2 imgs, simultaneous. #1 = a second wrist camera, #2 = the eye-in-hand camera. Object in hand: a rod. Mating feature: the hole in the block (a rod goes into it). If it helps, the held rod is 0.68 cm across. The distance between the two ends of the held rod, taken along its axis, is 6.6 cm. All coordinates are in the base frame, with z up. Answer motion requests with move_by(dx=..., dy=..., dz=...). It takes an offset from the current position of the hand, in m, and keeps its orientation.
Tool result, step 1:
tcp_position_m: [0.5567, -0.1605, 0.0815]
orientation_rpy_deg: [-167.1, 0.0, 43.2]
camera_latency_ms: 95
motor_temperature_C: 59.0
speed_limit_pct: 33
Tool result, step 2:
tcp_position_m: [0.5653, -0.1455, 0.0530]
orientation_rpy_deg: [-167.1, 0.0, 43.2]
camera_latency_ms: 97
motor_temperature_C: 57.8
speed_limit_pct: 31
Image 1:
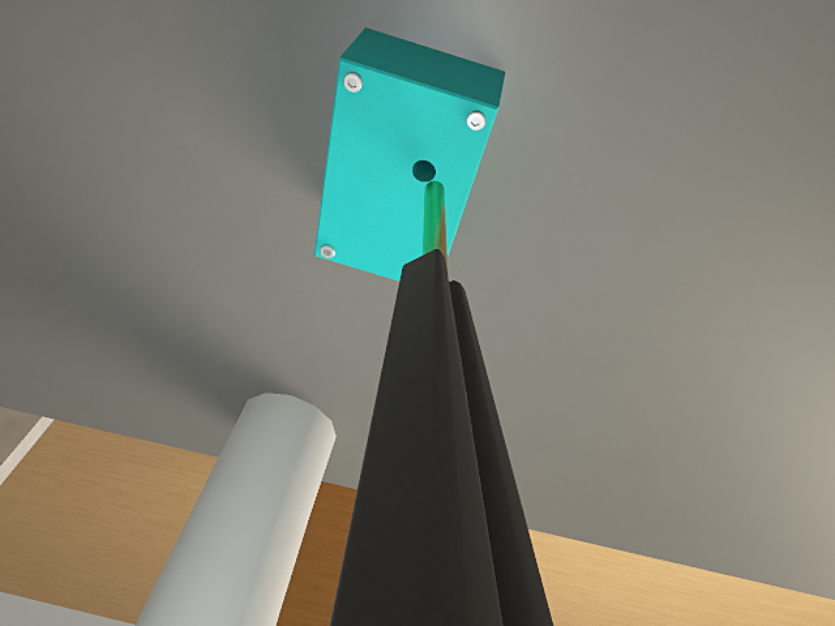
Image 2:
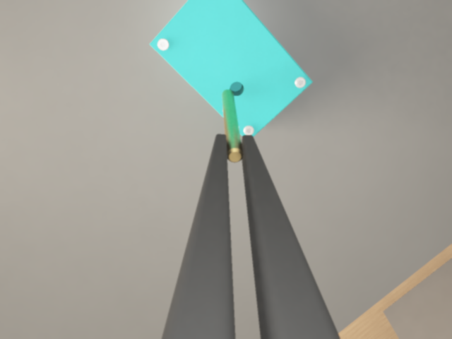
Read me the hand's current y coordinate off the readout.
-0.1455

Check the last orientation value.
[-167.1, 0.0, 43.2]

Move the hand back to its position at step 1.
move_by(dx=-0.0086, dy=-0.0150, dz=0.0285)

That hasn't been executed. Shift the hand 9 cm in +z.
move_by(dx=0.0000, dy=0.0000, dz=0.0900)

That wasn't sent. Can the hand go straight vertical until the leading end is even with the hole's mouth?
move_by(dx=0.0000, dy=0.0000, dz=-0.0053)
